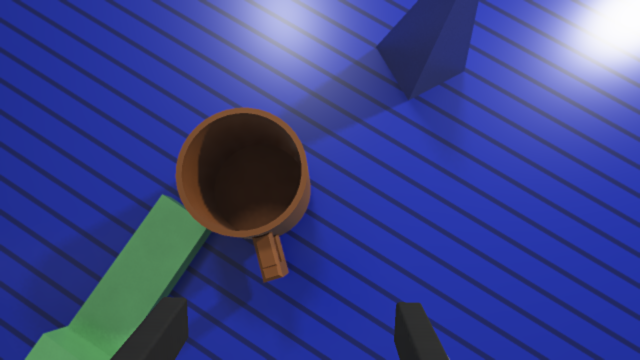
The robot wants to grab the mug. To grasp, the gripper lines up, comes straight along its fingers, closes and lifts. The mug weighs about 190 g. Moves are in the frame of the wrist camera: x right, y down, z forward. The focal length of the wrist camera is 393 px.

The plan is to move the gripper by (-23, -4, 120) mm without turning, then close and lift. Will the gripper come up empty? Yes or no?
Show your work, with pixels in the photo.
Open fingertips: (213, 250) and (326, 252)
Their height above the table: 36 mm
Way in: clear.
The fingers overlap it by 33 mm from their tips.
Width at the pads: 16 mm
Once gripped, the pads press on it head-on.
Weight: about 190 g
Center of mass: (256, 190)
The pads can hold that.
Answer: No

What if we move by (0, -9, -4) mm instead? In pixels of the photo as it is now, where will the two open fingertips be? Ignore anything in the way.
(184, 296) and (396, 300)
